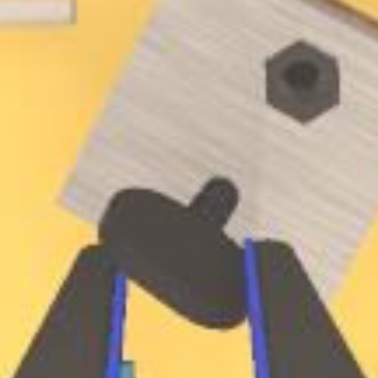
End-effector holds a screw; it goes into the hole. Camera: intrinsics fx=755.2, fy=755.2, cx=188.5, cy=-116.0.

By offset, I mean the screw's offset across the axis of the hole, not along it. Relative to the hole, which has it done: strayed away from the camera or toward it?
away
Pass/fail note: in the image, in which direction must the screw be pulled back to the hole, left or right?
Right
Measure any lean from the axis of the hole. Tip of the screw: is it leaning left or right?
Right.
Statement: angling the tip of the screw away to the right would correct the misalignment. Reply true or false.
false
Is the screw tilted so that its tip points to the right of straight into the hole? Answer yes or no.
yes
